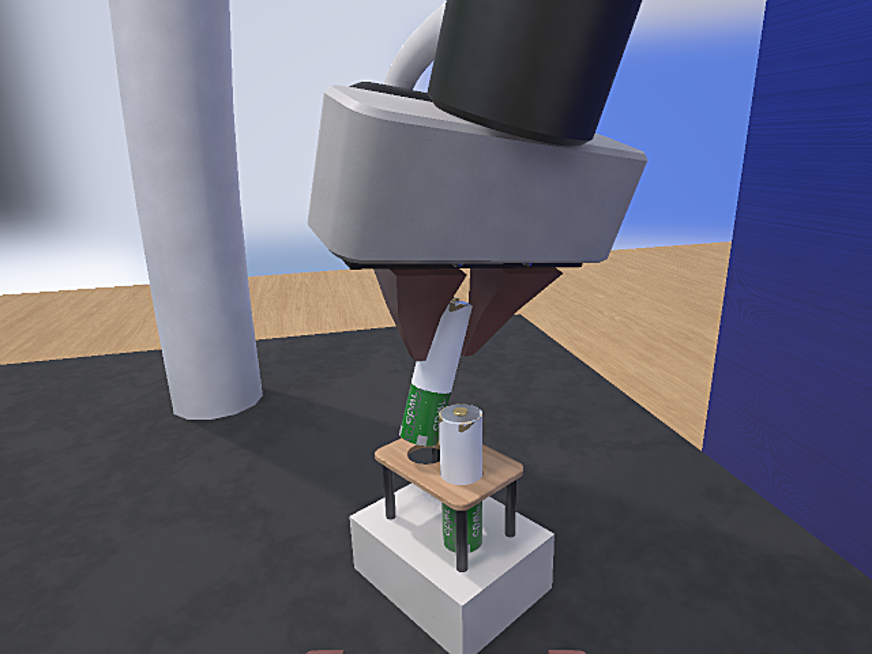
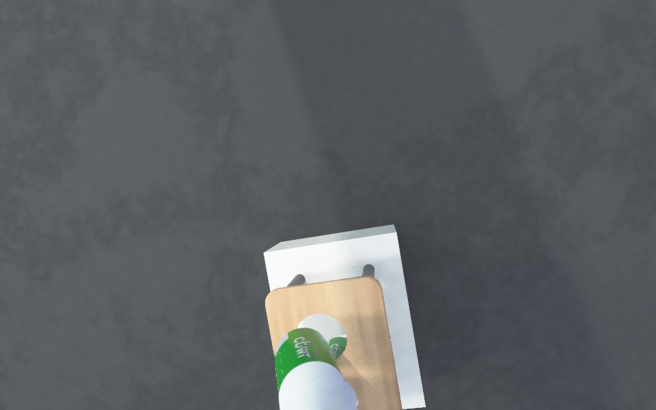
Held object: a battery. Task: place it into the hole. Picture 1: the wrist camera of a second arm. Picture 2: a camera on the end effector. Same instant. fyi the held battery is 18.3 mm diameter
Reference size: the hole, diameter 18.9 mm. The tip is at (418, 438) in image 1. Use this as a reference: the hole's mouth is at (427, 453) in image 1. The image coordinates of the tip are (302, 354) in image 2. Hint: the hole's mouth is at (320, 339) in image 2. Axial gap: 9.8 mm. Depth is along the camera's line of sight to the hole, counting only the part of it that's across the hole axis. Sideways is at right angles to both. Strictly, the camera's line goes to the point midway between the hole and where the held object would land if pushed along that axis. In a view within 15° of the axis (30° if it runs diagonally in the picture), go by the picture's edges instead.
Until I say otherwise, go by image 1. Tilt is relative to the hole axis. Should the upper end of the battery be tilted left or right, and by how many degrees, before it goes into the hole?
Left, 15 degrees

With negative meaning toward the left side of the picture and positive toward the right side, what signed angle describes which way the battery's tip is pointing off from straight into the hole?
-15°

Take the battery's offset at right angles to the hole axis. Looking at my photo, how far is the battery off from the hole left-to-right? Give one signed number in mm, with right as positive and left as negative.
-3.5 mm

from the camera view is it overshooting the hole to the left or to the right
to the left

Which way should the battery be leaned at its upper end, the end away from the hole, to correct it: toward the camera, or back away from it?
Toward the camera

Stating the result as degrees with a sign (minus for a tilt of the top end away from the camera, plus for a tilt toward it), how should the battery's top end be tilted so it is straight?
+10°

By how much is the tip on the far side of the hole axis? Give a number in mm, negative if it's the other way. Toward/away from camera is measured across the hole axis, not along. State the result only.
-3.4

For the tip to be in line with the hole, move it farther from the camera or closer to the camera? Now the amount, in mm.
3.4 mm farther
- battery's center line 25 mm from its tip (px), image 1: (431, 386)
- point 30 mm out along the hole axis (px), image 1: (424, 394)
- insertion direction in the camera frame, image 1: [0.02, 0.95, 0.32]
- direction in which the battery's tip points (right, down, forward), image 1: [-0.23, 0.96, 0.14]
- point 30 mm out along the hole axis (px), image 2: (304, 383)
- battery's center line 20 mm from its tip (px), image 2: (310, 385)
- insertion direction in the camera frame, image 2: [0.13, -0.06, 0.99]
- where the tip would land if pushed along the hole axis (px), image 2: (307, 342)
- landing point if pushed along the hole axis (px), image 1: (419, 457)
